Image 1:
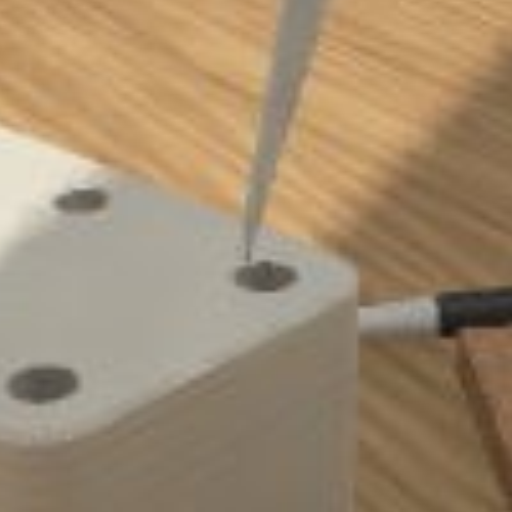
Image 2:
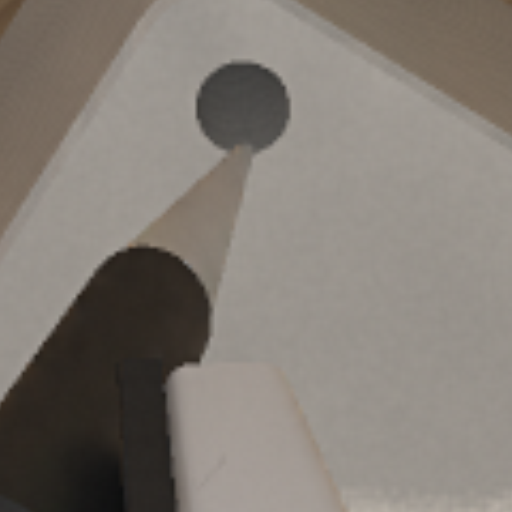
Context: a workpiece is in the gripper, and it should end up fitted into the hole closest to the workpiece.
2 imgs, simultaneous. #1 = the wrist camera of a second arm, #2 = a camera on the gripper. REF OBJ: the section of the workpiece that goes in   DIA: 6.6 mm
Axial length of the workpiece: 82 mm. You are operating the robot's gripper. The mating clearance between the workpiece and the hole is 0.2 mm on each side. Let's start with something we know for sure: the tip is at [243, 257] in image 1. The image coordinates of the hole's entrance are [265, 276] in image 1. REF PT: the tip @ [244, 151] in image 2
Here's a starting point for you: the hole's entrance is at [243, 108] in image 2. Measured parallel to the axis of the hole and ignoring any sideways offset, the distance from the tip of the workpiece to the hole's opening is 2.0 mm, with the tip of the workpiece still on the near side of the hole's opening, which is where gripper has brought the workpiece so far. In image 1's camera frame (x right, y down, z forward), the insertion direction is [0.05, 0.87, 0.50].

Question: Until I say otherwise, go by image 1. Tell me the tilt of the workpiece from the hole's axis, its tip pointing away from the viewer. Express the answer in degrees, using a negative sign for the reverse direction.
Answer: -10
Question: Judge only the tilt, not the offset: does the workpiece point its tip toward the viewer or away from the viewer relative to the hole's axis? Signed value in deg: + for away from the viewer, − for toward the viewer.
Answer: -10
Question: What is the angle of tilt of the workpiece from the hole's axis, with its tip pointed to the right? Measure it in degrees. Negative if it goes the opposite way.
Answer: -14
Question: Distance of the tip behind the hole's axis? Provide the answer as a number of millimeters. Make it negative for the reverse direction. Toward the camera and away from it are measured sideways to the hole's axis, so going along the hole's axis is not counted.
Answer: 1
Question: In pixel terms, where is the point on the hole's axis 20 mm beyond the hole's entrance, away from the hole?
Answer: [262, 99]
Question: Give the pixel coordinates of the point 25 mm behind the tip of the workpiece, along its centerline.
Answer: [297, 29]
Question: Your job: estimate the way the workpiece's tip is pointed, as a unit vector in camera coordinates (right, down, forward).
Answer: [-0.21, 0.92, 0.34]
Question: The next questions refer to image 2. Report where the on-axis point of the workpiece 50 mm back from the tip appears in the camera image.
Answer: [124, 354]
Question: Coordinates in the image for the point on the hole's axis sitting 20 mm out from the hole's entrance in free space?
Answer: [272, 233]
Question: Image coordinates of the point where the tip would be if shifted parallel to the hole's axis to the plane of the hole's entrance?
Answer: [242, 139]
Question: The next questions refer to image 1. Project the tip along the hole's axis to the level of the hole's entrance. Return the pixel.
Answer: [243, 274]
